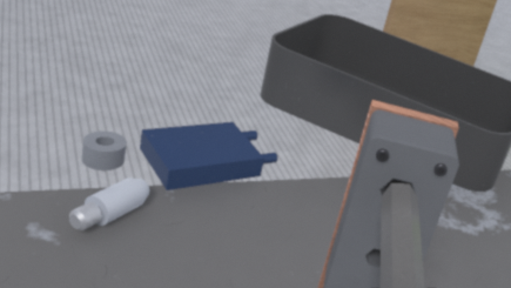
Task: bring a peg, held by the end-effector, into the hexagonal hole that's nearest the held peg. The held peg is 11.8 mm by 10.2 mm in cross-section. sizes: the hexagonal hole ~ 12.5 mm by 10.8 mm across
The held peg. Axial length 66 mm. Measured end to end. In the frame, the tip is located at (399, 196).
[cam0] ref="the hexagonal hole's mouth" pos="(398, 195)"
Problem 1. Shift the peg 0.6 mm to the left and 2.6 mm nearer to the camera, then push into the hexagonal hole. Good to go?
Not yet. That move goes the wrong way. Turn the peg 13 degrees clockwise, as seen from its tail end. Move the peg 0.6 mm to the left and 2.6 mm further from the camera. Then guide it straight in.
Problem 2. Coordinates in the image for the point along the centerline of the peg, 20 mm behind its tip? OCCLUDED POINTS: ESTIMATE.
(400, 233)
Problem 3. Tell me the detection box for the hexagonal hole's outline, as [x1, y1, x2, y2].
[380, 180, 415, 209]
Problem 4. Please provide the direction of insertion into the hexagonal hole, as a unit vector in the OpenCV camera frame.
[-0.01, -0.42, 0.91]
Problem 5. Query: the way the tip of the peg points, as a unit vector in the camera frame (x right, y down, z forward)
[-0.02, -0.43, 0.90]
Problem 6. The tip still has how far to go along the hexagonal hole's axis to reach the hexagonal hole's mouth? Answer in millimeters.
5.1 mm
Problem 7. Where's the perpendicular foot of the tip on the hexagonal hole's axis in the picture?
(397, 203)
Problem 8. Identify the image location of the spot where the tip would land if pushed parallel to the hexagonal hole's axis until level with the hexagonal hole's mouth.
(399, 188)
